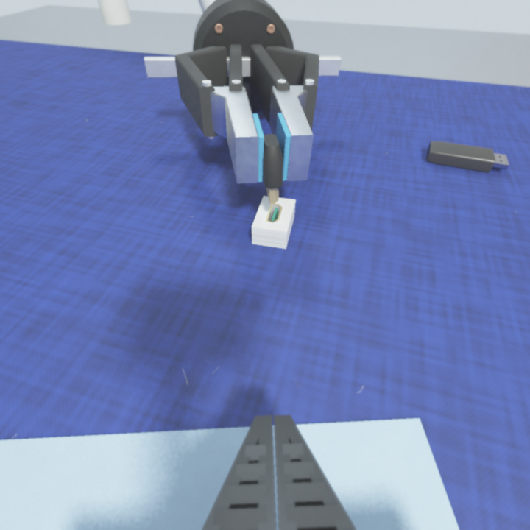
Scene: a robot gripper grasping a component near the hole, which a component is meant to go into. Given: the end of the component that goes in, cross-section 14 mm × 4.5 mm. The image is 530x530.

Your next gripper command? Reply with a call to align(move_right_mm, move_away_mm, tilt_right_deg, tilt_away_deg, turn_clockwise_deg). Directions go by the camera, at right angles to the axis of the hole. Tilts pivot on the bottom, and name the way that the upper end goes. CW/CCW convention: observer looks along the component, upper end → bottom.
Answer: align(1.3, 0.0, 2, -1, 20)
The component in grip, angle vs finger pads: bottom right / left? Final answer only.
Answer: Right
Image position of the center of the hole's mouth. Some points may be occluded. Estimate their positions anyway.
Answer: [274, 212]
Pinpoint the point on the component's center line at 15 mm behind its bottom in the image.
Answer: [271, 168]
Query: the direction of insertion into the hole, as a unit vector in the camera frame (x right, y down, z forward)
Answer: [0.00, 0.69, 0.72]
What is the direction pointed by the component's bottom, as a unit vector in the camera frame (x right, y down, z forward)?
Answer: [0.04, 0.70, 0.71]
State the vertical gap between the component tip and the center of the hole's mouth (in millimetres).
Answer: 10.6
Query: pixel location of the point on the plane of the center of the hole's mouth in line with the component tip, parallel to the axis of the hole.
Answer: [272, 212]
